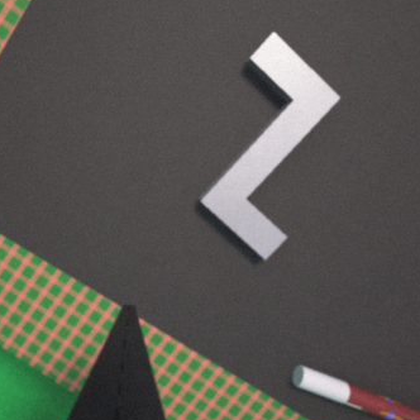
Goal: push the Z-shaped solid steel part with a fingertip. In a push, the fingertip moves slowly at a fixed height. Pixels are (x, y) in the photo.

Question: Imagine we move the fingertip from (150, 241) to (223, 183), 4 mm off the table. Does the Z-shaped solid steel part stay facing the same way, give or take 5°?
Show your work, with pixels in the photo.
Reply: In the photo, it goes mostly right.
The center of mass is at (266, 150).
The push's line passes through the center of mass.
Pushing right, through the center of mass, slides it with almost no turn.
Answer: Yes.
